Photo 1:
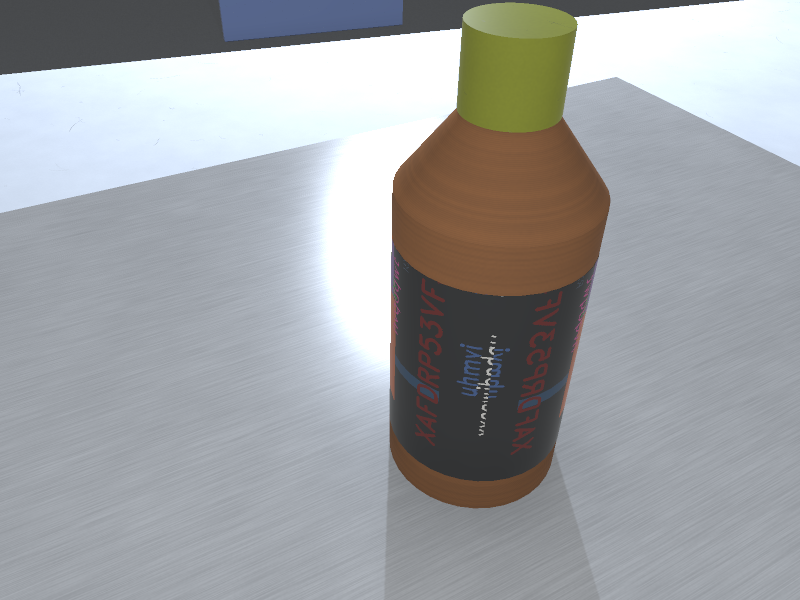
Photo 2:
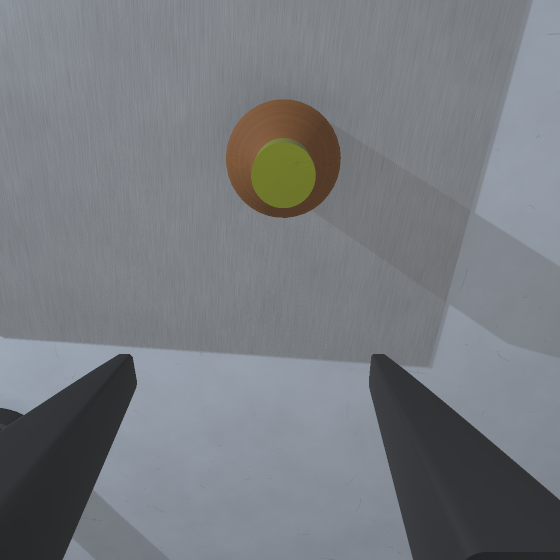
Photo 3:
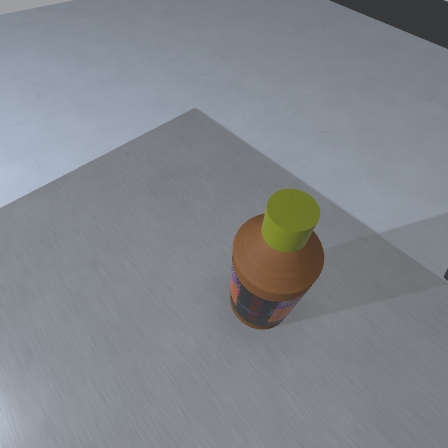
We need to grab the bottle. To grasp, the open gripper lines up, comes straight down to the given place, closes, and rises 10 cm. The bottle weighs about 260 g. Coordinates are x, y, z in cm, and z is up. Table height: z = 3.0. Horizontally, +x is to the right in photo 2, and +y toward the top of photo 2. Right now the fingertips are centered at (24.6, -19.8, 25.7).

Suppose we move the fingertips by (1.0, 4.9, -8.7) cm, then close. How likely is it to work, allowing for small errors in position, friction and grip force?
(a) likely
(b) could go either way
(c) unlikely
a
